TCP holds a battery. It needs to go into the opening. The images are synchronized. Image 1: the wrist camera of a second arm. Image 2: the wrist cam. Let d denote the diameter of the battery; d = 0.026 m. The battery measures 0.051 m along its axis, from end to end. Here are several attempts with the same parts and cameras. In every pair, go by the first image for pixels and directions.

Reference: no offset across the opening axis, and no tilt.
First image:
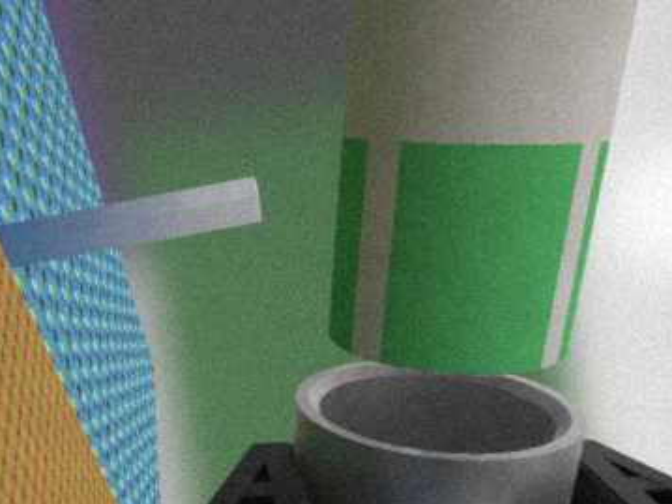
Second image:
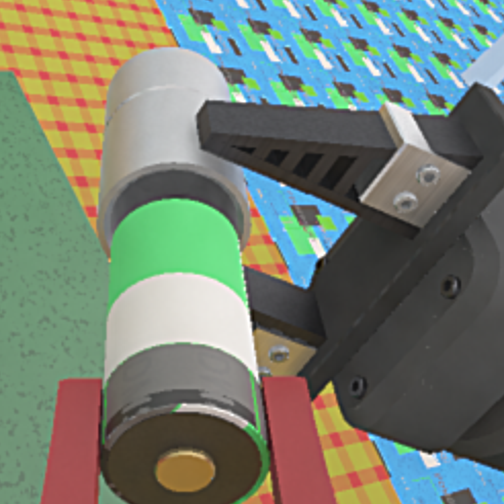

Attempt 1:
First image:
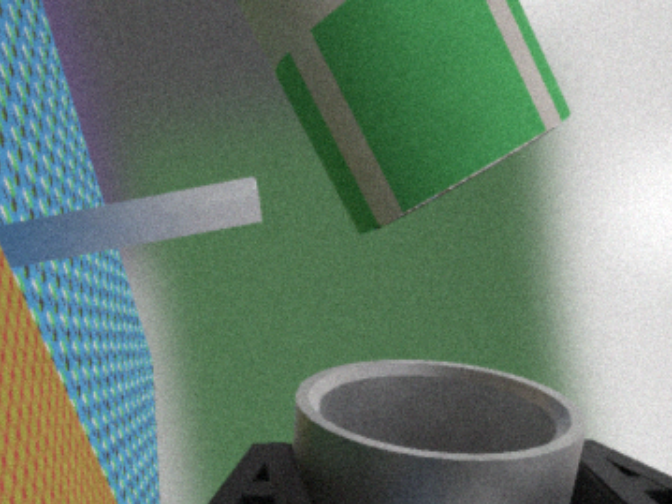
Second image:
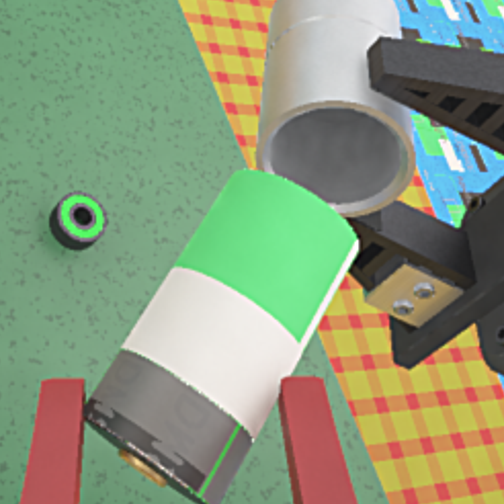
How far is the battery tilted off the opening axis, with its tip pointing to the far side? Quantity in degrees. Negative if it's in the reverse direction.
-2
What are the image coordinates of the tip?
(460, 179)
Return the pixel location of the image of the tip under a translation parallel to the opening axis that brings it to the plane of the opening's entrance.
(435, 371)

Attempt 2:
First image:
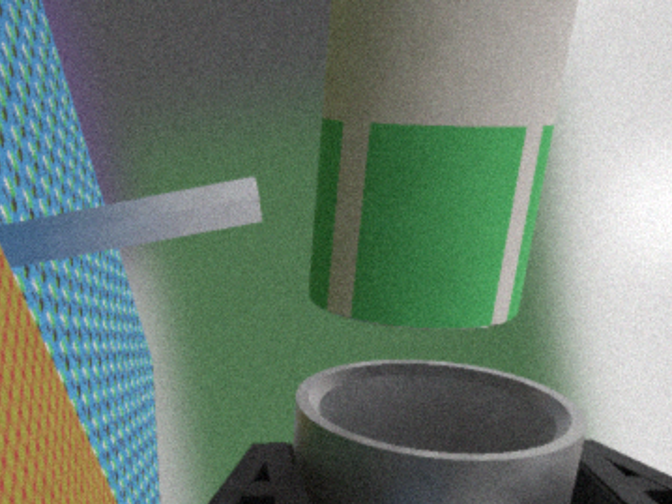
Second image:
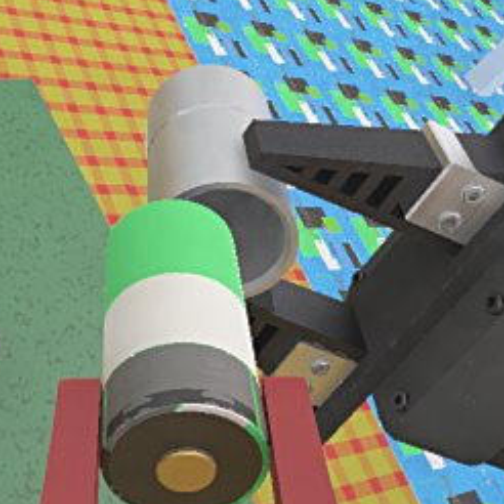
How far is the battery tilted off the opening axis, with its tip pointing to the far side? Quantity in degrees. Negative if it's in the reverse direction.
+1
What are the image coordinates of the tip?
(410, 302)
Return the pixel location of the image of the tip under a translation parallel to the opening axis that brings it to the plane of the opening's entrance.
(402, 367)
